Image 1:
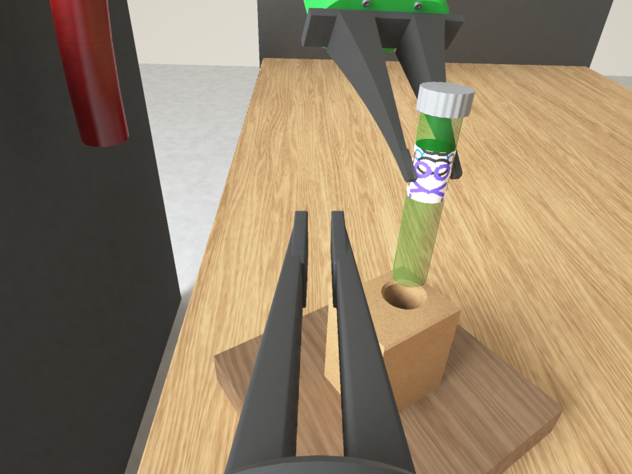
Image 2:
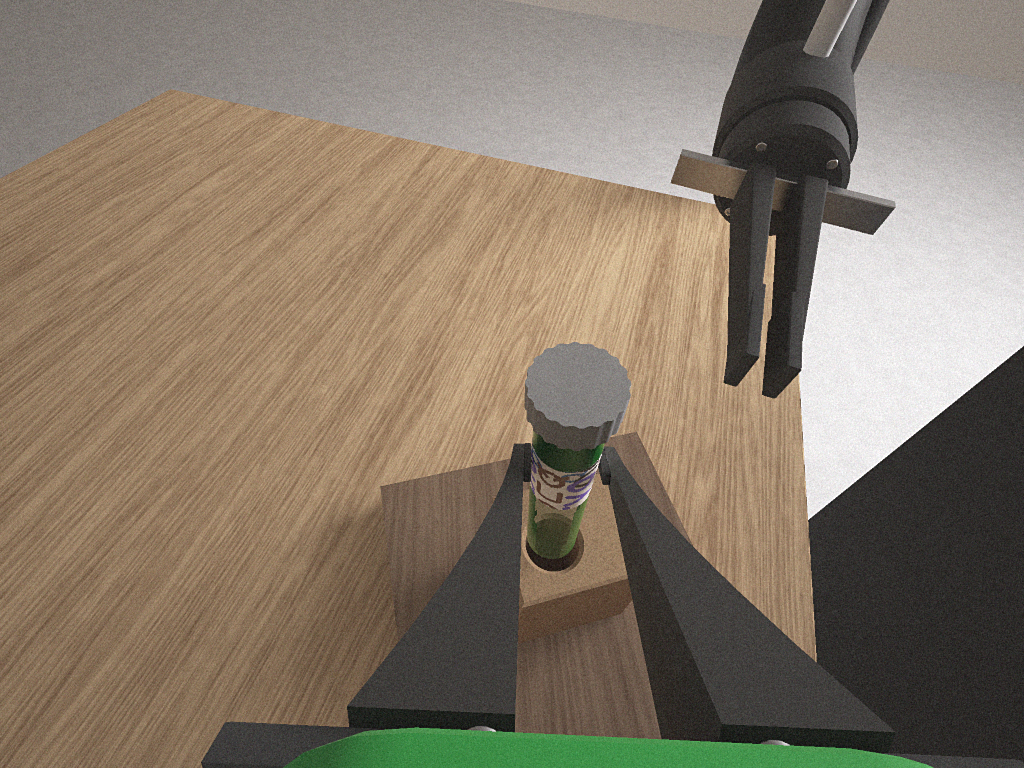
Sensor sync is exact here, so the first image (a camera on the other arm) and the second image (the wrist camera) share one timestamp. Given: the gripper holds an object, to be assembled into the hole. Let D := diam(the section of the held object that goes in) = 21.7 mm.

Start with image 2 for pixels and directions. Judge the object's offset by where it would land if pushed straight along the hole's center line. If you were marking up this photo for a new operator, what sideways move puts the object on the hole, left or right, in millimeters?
Right, 2 mm
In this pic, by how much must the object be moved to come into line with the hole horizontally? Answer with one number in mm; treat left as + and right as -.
-2 mm
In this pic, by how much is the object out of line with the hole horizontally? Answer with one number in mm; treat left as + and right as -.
+2 mm
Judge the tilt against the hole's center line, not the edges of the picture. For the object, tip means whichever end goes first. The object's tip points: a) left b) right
b
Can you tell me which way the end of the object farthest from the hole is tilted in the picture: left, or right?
Left
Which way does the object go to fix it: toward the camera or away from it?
Away from the camera, 2 mm.
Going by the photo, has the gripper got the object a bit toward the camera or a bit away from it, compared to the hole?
A bit toward the camera, 2 mm.
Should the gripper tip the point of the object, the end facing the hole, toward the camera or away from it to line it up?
Toward the camera
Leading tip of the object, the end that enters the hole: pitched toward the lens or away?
Away
